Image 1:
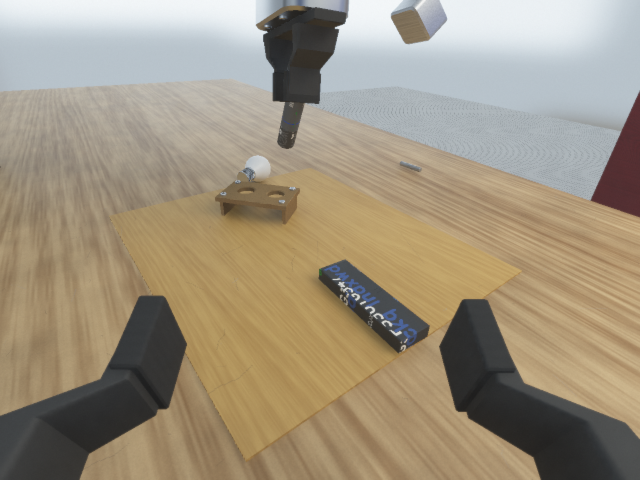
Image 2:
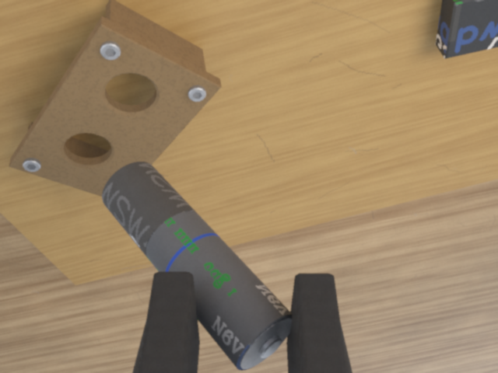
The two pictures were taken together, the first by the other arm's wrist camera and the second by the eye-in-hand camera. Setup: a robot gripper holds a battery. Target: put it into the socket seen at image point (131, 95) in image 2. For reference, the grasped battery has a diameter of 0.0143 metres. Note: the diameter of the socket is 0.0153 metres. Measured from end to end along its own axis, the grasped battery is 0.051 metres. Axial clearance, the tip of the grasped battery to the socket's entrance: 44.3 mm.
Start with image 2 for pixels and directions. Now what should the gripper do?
Swing the battery's rear end 30° left and 6° farther from the camera, pivoting on its leading end. Move the battery 0.9 mm right and 10.3 mm farther from the camera. Then guide it straight in.
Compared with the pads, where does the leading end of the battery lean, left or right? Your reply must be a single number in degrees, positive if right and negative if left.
-39
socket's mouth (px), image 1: [275, 193]
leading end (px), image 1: [285, 142]
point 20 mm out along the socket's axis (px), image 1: [274, 172]
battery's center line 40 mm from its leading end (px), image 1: [294, 103]
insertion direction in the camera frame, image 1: [-0.02, 0.86, 0.51]
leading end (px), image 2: [129, 185]
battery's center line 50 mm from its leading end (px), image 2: [267, 344]
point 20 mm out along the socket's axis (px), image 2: [131, 142]
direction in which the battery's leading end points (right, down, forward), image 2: [-0.63, -0.59, 0.50]
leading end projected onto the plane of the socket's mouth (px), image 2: [127, 67]
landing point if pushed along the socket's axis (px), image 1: [286, 192]
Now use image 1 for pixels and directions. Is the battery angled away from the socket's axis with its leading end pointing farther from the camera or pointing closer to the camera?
farther
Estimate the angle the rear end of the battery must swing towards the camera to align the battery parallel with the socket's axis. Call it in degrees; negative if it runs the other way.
-29
